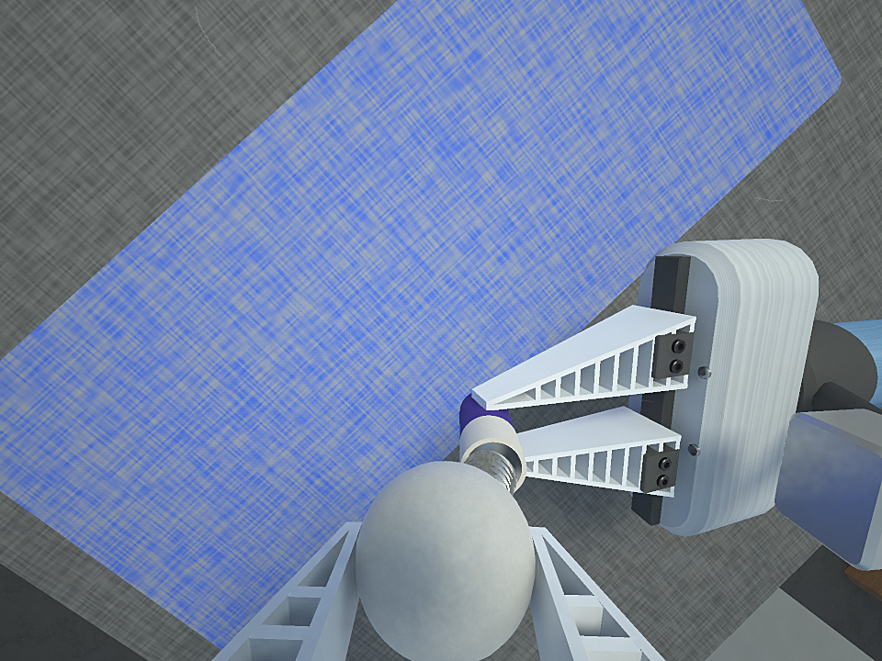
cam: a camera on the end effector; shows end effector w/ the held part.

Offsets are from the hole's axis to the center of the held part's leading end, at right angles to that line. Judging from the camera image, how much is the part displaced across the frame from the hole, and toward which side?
1.5 mm toward the left
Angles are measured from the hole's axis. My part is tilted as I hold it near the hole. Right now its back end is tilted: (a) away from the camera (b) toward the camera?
b
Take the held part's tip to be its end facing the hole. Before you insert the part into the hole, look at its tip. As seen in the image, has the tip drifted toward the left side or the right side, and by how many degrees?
The right side, 17.4 degrees
